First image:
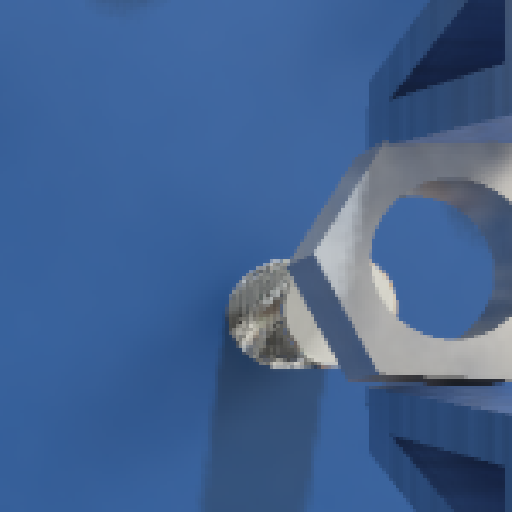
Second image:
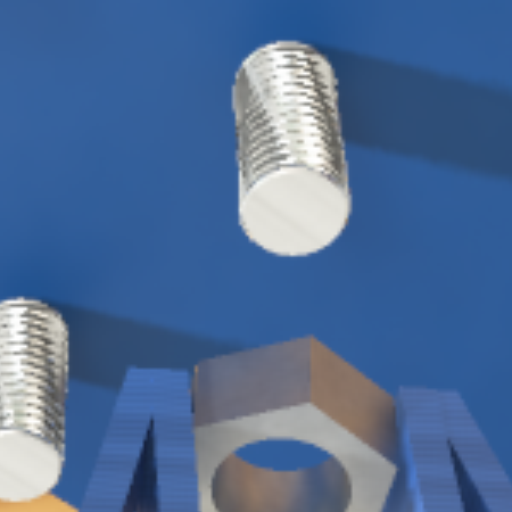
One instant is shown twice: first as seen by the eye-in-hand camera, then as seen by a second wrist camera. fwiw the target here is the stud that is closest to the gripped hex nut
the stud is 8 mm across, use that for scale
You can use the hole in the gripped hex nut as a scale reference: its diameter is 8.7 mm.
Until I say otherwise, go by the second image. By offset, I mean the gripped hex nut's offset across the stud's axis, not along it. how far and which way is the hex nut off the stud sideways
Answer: 2 mm left

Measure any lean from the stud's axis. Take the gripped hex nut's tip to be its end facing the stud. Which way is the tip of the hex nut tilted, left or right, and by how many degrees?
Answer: Right, 4 degrees

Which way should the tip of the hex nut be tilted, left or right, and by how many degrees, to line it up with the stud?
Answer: Left, 4 degrees

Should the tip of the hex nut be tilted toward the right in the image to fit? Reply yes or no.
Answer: no

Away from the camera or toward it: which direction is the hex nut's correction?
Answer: Toward the camera.

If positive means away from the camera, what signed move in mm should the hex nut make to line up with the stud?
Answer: -1 mm
